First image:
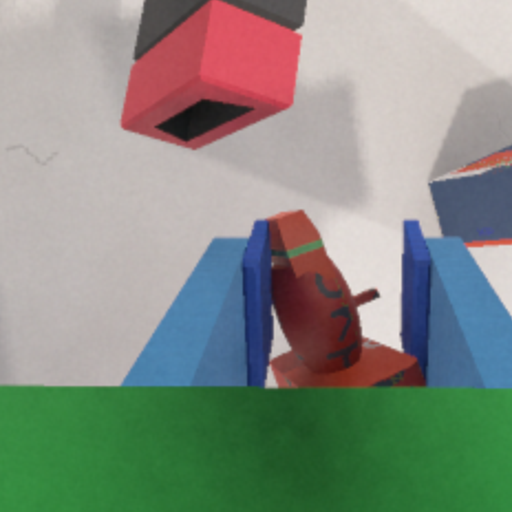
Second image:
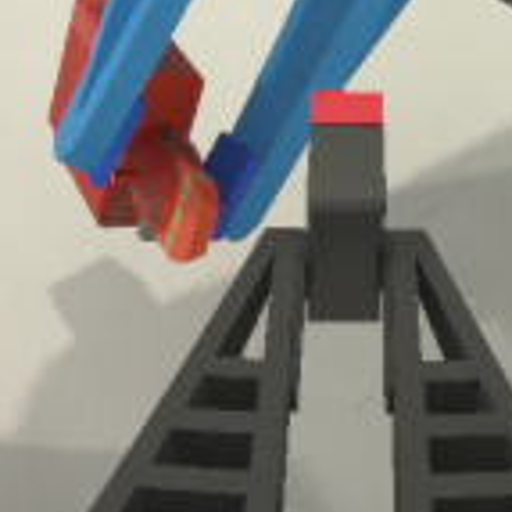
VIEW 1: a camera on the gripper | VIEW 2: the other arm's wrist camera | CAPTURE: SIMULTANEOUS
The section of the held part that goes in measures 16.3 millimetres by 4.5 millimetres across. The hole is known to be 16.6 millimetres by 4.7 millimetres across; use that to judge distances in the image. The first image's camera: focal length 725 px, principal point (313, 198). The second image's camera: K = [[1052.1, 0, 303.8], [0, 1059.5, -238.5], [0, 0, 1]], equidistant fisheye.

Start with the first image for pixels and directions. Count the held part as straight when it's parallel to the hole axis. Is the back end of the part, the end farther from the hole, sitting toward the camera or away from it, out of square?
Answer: Away from it
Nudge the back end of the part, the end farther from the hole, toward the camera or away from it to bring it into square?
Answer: Toward the camera
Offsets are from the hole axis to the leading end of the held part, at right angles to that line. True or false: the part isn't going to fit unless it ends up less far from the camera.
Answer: True
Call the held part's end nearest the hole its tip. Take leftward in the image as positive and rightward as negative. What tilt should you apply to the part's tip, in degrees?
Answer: -29°
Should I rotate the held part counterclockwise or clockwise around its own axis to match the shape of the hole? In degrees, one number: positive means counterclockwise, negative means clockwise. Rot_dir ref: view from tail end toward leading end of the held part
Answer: -19
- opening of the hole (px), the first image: (197, 120)
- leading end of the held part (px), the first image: (280, 215)
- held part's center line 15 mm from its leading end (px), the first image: (317, 316)
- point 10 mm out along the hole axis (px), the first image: (181, 216)
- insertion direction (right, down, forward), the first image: [0.12, -0.97, 0.23]
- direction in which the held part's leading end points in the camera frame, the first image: [-0.34, -0.94, -0.05]
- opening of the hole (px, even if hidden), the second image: (346, 151)
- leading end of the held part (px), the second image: (202, 232)
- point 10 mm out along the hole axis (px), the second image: (347, 110)
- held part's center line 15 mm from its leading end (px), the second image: (164, 176)
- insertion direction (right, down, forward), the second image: [-0.04, 0.29, -0.96]
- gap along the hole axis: 0.29 cm
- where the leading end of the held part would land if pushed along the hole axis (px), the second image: (200, 245)
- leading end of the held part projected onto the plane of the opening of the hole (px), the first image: (282, 195)
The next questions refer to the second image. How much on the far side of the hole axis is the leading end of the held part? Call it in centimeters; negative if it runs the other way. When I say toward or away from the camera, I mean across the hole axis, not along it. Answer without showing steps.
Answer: 2.15
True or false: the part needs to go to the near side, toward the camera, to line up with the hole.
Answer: True
